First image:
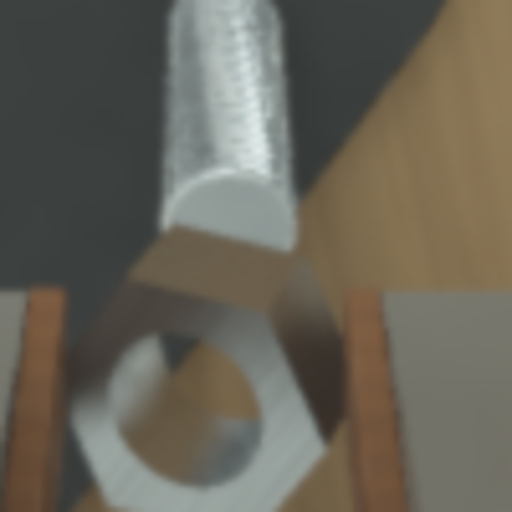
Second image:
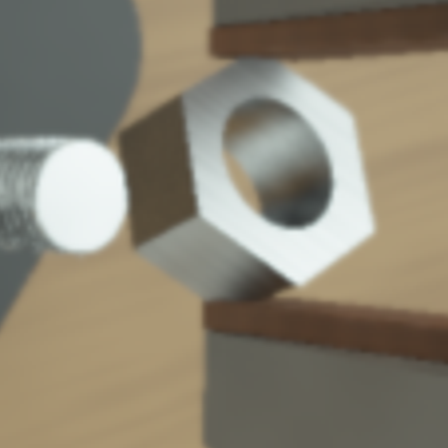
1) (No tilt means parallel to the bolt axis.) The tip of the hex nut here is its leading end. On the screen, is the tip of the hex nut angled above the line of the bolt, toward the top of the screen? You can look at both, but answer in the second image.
No
